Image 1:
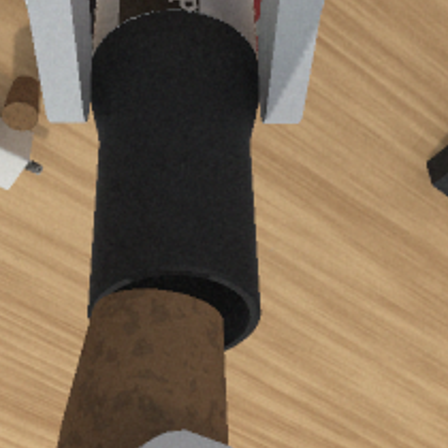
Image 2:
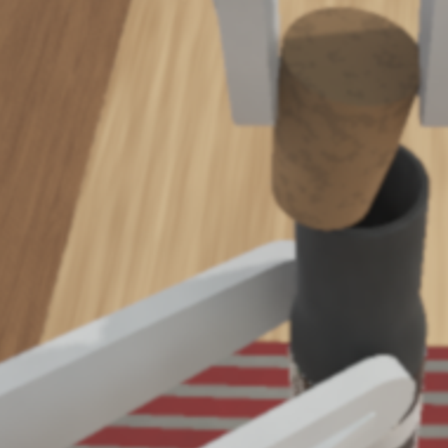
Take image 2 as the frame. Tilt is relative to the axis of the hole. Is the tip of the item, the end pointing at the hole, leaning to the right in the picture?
No

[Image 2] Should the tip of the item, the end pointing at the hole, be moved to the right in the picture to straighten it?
Yes

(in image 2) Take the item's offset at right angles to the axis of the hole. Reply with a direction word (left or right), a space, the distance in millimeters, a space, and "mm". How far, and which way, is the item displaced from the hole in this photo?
left 5.6 mm

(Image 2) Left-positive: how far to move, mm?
-5.6 mm

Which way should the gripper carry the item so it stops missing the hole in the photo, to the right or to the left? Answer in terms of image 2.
It should carry it to the right.

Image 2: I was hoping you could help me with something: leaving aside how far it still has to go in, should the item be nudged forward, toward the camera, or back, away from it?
back

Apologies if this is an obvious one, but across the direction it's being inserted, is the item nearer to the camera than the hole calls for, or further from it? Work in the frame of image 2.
nearer
